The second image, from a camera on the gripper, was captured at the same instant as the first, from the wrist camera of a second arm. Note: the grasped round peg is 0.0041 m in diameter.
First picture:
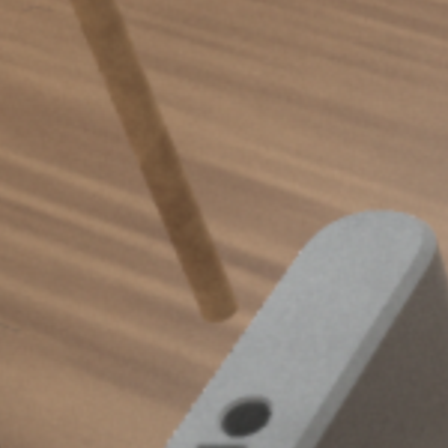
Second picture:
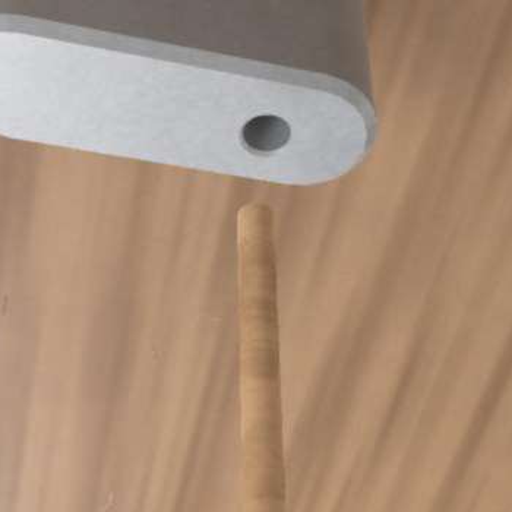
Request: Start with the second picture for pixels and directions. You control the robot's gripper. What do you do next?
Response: Shift the grasped round peg 1.7 mm right and 1.4 mm away from the camera. Then push it straight in.
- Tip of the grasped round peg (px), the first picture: (220, 310)
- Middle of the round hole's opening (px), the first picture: (244, 416)
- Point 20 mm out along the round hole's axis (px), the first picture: (186, 278)
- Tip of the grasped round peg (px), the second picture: (255, 216)
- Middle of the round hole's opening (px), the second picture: (267, 136)
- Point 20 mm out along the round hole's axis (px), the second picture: (272, 264)
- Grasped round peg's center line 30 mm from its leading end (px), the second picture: (262, 444)
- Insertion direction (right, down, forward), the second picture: [-0.04, -0.85, 0.53]
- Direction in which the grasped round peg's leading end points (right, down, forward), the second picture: [-0.04, -0.85, 0.53]
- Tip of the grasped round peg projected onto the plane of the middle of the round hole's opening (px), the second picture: (252, 127)
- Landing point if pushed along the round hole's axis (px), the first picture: (259, 405)
